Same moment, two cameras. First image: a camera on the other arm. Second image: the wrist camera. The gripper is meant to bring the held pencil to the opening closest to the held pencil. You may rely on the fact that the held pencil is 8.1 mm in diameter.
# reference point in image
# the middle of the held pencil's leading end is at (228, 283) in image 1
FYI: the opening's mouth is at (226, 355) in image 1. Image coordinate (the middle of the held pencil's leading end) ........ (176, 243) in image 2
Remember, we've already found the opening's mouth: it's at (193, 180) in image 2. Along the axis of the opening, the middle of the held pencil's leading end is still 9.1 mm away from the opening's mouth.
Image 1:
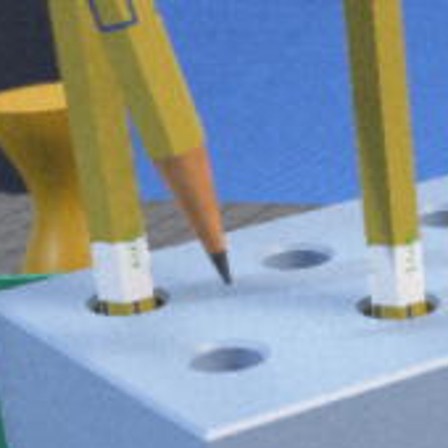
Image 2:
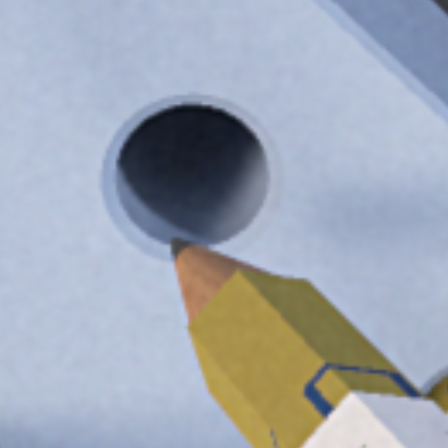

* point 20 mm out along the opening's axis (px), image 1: (204, 200)
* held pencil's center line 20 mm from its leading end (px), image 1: (168, 127)
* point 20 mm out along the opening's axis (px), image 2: (199, 282)
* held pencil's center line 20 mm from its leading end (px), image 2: (272, 351)
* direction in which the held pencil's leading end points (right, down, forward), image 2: [-0.41, -0.27, 0.87]
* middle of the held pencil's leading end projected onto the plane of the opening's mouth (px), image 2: (174, 199)
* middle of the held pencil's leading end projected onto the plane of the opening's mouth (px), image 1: (237, 352)

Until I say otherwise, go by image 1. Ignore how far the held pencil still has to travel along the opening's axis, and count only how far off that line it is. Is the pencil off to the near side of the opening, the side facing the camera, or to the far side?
far

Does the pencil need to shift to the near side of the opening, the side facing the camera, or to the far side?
near

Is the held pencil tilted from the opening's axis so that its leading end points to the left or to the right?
right

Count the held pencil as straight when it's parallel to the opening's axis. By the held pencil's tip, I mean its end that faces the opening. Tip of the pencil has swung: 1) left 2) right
2

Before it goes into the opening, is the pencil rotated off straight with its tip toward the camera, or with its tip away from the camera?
It's rotated with its tip toward the camera.

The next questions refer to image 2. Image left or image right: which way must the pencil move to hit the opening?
Image right

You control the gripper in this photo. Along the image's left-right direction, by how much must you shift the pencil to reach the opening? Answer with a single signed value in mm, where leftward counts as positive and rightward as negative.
-1.2 mm
